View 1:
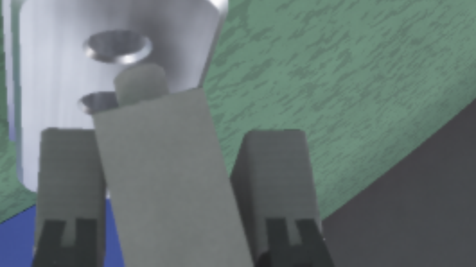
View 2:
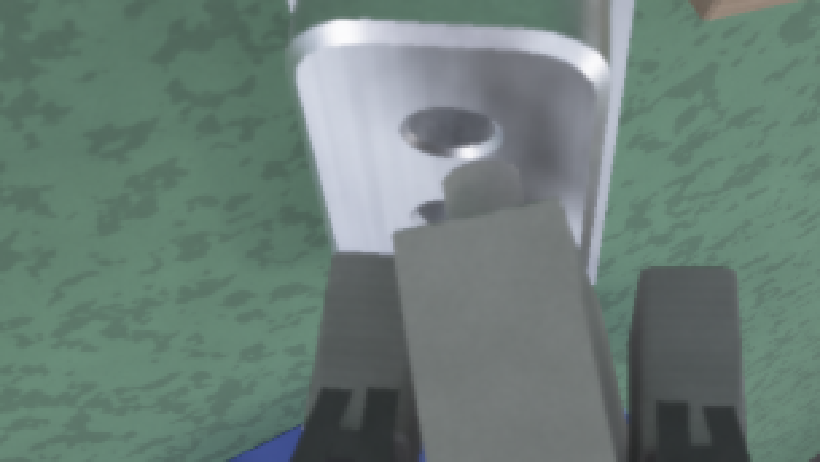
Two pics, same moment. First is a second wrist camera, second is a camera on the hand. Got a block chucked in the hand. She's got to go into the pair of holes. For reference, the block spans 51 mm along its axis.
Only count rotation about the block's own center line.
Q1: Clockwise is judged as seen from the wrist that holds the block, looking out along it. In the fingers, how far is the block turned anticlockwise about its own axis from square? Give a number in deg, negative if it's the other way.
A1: 9
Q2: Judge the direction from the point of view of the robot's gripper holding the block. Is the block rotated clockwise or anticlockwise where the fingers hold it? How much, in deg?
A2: Anticlockwise, 9°
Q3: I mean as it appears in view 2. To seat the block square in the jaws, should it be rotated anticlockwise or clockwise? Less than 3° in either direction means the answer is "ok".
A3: Clockwise
